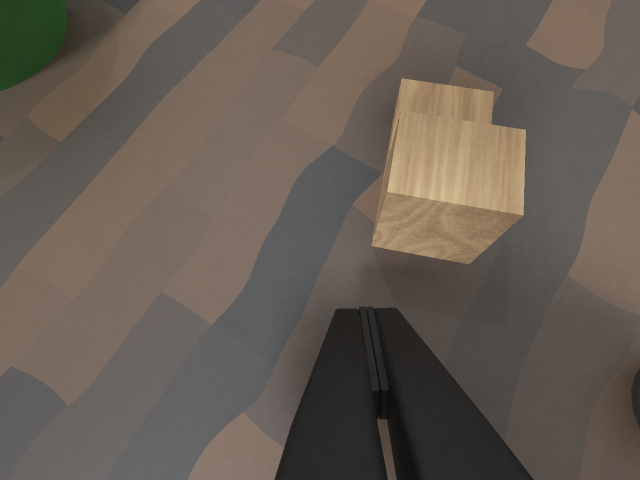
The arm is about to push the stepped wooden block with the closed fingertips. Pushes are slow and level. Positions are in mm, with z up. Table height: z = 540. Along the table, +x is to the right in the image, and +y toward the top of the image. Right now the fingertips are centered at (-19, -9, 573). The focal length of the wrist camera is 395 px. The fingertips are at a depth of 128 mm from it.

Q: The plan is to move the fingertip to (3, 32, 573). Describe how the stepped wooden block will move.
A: It slides along with almost no turn.

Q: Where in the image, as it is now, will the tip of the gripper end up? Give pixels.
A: (423, 202)
